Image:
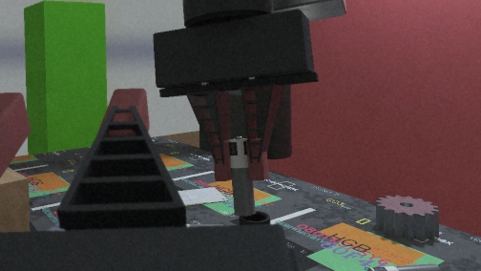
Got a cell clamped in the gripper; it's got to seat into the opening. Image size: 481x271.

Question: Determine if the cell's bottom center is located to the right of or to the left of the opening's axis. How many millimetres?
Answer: 6.4 mm left
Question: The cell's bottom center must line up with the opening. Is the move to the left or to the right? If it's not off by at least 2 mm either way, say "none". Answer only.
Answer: Right
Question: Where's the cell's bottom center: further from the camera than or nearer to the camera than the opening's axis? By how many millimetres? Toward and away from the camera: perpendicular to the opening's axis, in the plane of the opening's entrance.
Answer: 0.2 mm further
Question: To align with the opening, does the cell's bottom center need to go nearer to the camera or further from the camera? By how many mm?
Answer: 0.2 mm nearer
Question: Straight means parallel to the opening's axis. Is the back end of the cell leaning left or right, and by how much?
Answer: Left, 4°
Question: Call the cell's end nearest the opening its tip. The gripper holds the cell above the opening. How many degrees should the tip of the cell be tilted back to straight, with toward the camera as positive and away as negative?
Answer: -9°
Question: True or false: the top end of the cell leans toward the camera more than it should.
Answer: False
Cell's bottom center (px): (245, 214)
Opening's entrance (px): (254, 216)
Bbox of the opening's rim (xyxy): [243, 212, 265, 220]
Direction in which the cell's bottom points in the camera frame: [0.07, 0.99, -0.14]
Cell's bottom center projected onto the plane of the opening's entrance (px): (245, 215)
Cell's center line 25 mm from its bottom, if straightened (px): (244, 177)
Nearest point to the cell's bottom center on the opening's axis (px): (254, 214)
